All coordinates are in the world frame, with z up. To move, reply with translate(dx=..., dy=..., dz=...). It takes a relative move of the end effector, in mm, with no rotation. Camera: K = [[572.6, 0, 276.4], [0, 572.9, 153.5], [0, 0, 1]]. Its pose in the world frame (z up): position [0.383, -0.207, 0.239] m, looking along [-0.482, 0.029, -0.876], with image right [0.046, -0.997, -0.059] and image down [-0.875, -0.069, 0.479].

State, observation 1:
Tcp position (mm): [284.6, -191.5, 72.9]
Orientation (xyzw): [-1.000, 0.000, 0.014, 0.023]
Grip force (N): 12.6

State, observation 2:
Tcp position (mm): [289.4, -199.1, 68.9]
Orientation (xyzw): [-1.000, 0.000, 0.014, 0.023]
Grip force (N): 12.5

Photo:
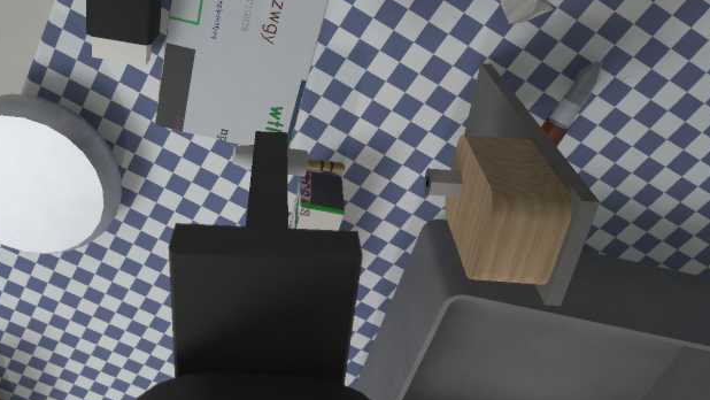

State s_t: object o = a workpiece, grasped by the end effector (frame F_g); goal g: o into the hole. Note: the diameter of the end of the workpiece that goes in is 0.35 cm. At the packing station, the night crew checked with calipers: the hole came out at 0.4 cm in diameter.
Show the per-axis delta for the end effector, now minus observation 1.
[4.8, -7.6, -4.0]

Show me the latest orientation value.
[-1.000, 0.000, 0.014, 0.023]
